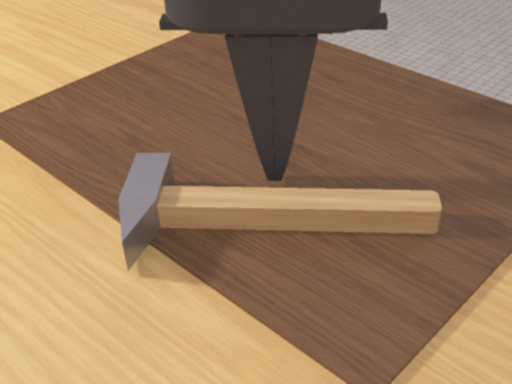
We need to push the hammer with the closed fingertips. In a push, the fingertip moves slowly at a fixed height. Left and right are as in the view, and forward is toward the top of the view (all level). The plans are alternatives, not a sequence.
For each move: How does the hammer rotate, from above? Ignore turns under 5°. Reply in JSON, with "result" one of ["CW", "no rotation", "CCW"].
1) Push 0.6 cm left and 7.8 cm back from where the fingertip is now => {"result": "CW"}
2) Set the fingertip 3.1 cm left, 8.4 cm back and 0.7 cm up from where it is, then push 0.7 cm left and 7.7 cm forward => {"result": "CCW"}
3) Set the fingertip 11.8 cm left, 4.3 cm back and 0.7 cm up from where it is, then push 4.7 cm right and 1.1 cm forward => {"result": "no rotation"}
